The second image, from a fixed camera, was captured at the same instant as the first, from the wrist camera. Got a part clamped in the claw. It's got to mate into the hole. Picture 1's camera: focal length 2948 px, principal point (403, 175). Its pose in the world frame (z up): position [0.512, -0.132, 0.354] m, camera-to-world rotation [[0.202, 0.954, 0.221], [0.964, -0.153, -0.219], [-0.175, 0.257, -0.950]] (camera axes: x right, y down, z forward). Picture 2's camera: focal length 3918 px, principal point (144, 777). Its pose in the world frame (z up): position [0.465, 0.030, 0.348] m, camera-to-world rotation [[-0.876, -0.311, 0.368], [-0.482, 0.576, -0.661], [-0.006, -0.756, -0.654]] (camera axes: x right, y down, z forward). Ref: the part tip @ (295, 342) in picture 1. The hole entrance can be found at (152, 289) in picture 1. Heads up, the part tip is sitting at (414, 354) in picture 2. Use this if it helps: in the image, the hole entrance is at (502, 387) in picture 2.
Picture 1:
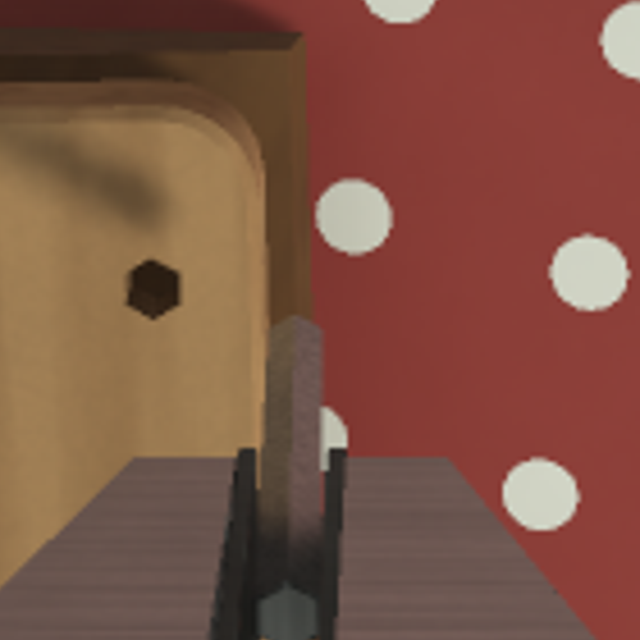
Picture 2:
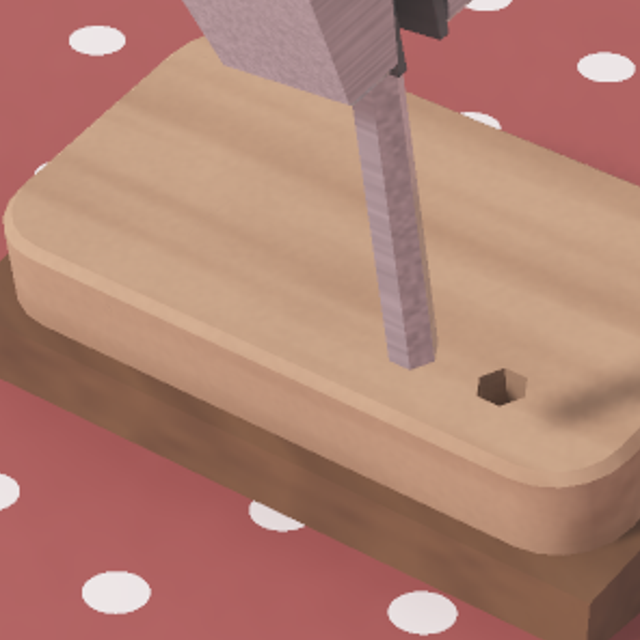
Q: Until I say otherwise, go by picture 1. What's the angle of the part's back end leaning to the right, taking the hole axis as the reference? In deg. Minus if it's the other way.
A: 1.3

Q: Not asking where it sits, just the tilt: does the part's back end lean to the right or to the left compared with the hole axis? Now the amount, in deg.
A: 1.3° right

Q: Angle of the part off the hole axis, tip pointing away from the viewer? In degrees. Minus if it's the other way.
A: -1.0

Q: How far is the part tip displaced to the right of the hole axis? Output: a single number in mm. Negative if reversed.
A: 9

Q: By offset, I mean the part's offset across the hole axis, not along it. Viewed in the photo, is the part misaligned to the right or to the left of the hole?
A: Right
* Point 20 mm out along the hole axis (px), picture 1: (125, 394)
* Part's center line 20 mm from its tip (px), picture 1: (292, 469)
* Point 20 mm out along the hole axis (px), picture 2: (486, 177)
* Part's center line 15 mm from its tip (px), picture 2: (391, 191)
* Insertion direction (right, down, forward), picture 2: [0.12, 0.65, 0.75]
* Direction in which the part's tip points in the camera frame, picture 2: [0.15, 0.65, 0.75]
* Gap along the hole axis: 11 mm
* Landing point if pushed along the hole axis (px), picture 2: (424, 461)
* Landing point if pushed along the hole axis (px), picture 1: (300, 289)
